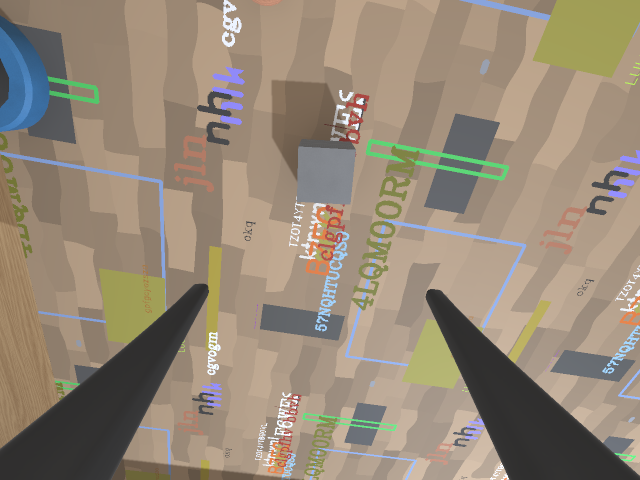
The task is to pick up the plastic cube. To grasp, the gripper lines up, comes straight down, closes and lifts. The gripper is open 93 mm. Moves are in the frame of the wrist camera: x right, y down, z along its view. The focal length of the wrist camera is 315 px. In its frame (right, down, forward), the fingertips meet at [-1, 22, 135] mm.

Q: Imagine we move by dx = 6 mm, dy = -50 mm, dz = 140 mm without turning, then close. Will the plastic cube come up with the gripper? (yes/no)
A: no

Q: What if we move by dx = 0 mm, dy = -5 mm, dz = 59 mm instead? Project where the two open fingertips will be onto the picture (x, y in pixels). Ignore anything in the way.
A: [242, 266] and [393, 270]

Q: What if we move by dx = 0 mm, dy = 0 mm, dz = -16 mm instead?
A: [193, 295] and [440, 301]

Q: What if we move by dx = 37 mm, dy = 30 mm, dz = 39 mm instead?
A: [300, 331] and [468, 335]

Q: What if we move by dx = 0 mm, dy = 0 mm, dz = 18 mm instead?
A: [221, 283] and [413, 288]
